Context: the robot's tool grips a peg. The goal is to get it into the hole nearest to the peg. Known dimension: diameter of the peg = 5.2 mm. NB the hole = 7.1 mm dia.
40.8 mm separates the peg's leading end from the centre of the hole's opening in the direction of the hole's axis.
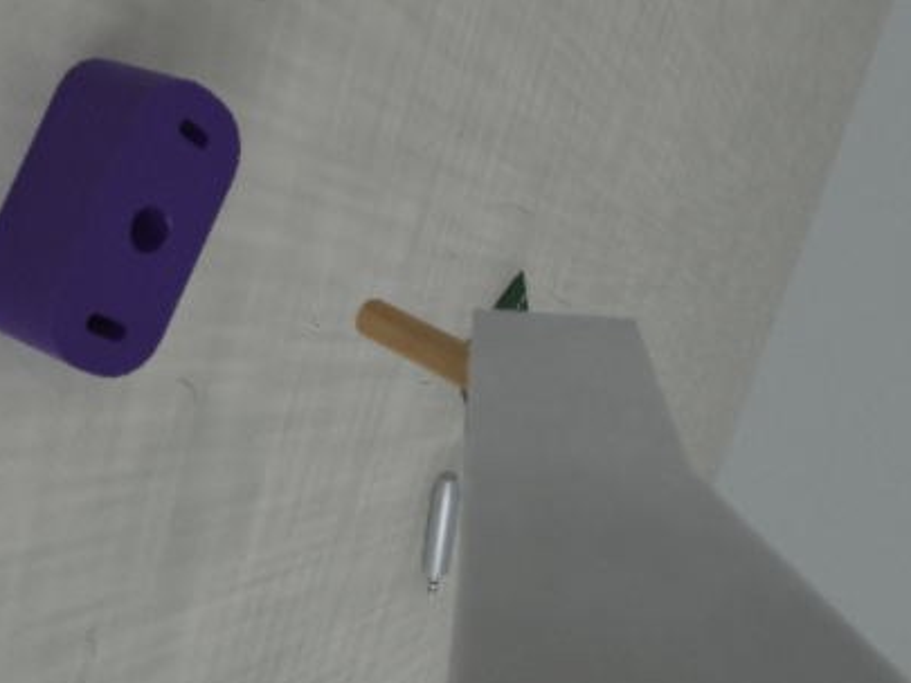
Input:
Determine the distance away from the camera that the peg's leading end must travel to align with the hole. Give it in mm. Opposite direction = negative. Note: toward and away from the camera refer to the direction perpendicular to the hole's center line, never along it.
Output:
0
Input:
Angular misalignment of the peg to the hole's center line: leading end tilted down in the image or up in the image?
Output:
Up
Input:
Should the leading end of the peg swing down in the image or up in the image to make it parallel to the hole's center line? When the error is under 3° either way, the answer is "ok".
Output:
Down
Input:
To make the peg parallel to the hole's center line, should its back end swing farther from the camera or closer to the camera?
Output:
Farther
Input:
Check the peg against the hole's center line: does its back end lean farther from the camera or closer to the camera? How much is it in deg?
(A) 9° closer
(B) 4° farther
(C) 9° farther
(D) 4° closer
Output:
A
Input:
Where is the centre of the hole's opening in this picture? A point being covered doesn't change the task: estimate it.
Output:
(150, 230)
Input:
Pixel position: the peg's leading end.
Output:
(367, 315)
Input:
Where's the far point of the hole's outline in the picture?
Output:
(168, 236)
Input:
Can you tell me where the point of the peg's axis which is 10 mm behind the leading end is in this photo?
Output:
(421, 343)
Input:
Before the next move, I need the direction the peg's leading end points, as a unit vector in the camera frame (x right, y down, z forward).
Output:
[-0.75, -0.41, 0.52]
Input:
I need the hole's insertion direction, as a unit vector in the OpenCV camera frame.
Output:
[-0.86, -0.34, 0.39]
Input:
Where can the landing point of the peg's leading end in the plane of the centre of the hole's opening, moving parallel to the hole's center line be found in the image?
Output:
(149, 235)
